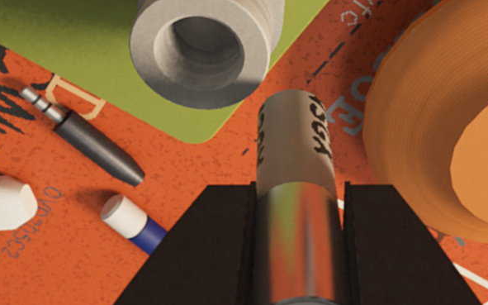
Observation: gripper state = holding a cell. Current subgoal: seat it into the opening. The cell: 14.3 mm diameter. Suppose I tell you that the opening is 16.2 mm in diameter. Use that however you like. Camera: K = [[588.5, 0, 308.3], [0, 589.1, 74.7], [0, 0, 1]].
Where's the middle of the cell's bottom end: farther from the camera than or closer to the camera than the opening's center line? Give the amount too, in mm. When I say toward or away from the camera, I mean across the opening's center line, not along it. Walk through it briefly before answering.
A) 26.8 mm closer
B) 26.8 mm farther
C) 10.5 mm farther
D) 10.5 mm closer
Tip at (291, 116), opening at (199, 54)
Gap along the axis ≈ 1.5 mm
Pushed straight in, it lands at (292, 112)
Its miss has a component of 42.2 px farther from the camera
Scale that way ≈ 4.02 px/mm
Offset = 42.2 / 4.02 = 10.5 mm
Final answer: C
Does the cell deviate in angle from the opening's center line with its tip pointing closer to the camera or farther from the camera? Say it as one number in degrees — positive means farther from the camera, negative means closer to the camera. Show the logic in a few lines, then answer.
If it were straight, the cell would be seen about 37° from end-on
It's seen about 36° from end-on
Its back end leans 37 - 36 = 1° closer to the camera, so its tip points farther from the camera
Final answer: 1
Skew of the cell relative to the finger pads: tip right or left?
Left
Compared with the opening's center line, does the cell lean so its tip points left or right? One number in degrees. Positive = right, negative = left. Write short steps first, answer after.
Tip at (291, 116)
30 mm back along its center line: (297, 223)
If it were straight, that would be at (286, 226)
The difference has a component of 10.1 px right
At about 5.98 px/mm, that's 10.1 / 5.98 = 1.7 mm
Its back end leans asin(1.7 / 30) = 3° that way, so its tip points left
Final answer: -3
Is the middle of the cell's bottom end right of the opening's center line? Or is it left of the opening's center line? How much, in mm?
Right, 20.5 mm
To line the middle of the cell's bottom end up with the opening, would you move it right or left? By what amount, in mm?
Left, 20.5 mm
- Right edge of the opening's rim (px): (239, 61)
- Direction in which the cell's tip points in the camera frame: [-0.06, -0.53, 0.84]
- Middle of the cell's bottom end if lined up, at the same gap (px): (198, 58)
